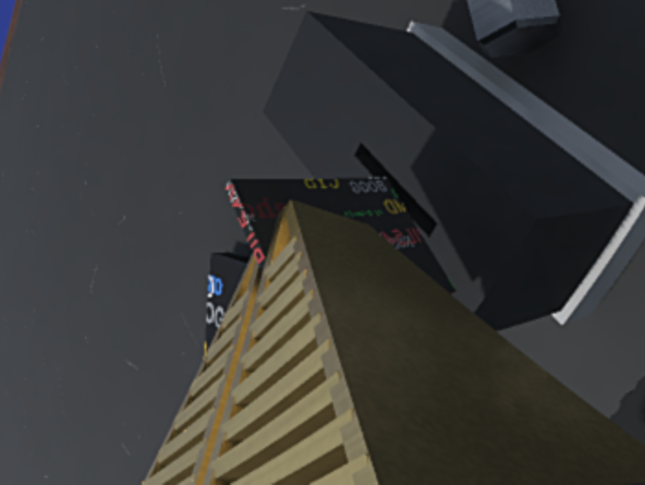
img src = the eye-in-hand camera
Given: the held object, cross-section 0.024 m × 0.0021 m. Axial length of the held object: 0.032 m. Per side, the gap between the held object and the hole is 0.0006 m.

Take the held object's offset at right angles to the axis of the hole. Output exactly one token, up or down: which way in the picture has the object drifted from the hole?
down
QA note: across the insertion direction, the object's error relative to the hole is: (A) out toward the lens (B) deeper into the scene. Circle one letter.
A
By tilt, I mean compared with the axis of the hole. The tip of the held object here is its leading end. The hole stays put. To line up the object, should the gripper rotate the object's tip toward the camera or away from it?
Rotate the tip 3° toward the camera.
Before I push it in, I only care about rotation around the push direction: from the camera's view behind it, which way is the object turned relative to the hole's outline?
Clockwise
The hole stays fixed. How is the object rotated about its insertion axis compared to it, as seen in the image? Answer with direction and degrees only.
clockwise 14 degrees
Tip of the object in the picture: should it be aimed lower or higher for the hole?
lower
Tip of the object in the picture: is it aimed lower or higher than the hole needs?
higher
